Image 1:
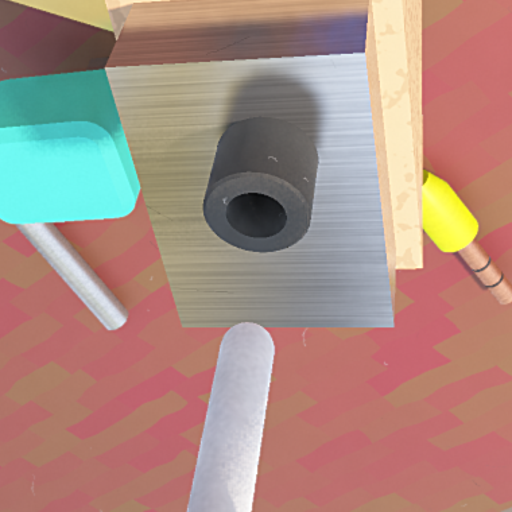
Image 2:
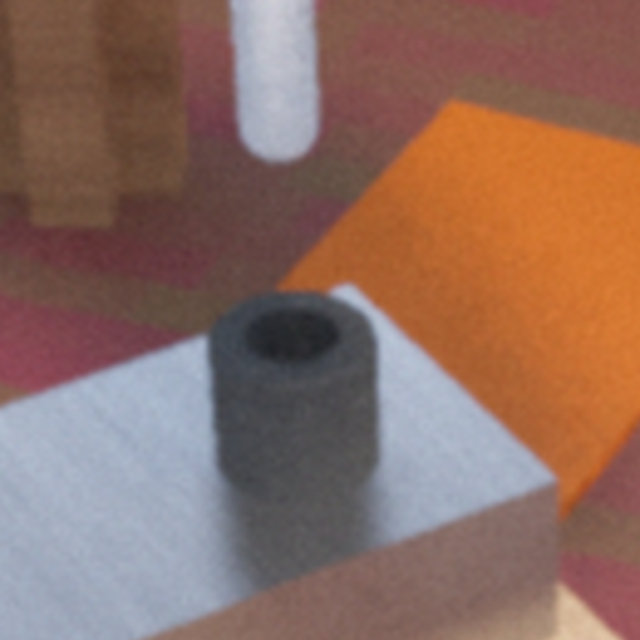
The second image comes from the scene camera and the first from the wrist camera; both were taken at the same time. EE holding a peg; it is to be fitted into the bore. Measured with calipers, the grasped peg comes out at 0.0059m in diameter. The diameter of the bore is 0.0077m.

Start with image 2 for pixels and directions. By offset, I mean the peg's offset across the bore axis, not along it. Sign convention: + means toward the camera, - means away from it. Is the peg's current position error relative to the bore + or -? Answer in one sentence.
The error is +.
